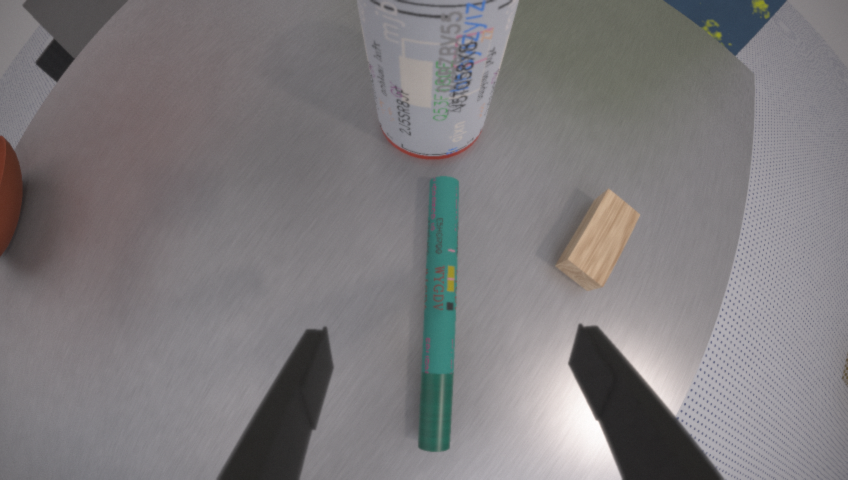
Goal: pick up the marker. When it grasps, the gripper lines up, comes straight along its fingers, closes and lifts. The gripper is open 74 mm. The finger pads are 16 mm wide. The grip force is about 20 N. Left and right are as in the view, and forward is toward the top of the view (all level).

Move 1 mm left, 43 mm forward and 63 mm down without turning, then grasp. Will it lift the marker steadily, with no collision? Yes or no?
No
